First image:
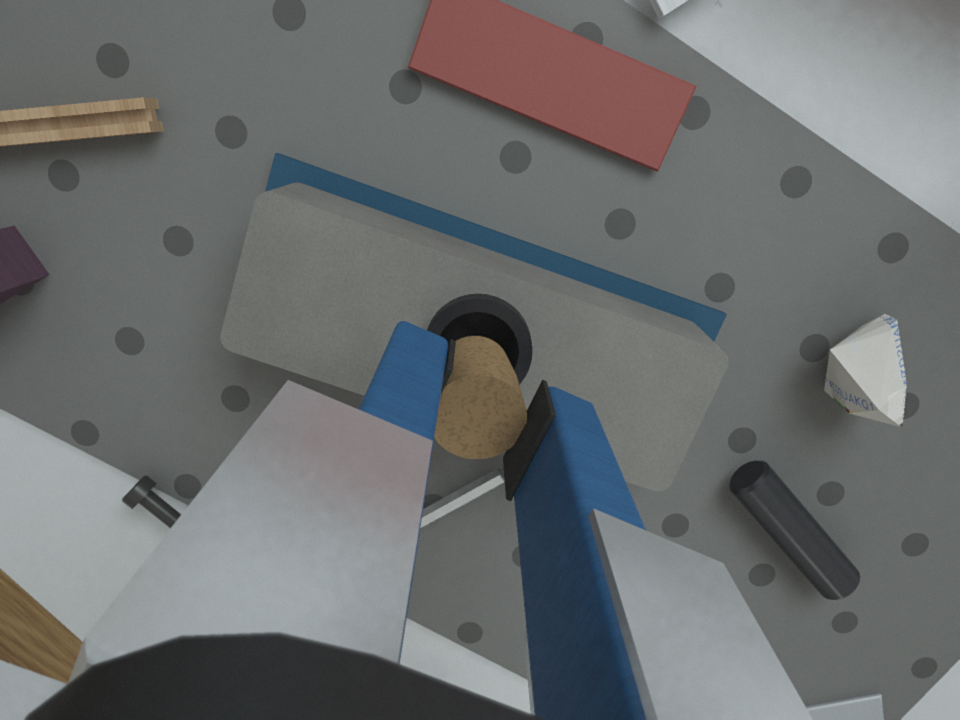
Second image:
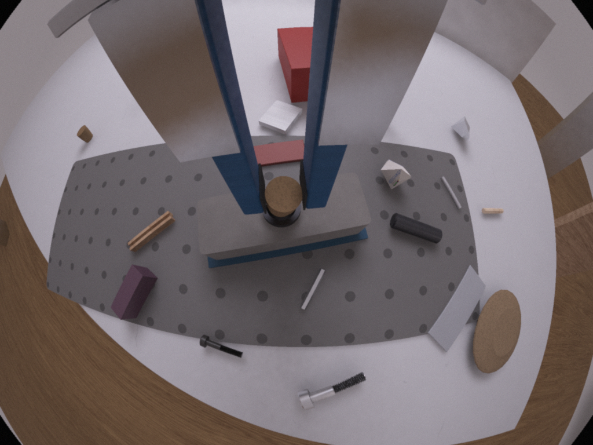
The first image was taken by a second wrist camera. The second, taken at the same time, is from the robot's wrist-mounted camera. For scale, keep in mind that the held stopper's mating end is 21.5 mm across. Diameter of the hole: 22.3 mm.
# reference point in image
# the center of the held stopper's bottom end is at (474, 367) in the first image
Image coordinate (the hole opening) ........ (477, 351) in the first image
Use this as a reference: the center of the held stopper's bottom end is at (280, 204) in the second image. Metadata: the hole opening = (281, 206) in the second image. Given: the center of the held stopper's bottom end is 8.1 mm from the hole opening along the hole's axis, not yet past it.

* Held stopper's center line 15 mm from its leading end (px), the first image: (476, 395)
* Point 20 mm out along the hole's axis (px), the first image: (476, 375)
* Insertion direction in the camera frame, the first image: [0.01, -0.30, 0.95]
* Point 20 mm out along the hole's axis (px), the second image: (279, 195)
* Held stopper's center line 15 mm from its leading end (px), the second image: (282, 198)
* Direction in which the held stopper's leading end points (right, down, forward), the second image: [-0.15, 0.17, 0.97]
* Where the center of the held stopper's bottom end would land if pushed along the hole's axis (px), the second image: (281, 208)
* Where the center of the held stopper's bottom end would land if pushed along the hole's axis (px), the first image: (474, 357)
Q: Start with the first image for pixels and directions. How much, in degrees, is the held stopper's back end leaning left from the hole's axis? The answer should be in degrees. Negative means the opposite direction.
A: -3
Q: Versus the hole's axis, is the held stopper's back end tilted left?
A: No
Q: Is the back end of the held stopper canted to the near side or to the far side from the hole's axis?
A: Far side
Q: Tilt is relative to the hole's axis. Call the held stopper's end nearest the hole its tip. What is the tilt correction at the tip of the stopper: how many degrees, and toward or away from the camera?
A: 10° away from the camera
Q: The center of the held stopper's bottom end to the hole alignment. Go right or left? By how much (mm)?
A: Right, 0.8 mm
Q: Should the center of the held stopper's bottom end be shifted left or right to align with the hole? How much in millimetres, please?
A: Right, 0.8 mm
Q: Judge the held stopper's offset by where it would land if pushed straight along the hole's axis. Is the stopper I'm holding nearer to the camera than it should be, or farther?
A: It's farther than it should be.
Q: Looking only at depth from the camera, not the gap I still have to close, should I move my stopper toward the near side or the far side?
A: Toward the near side.
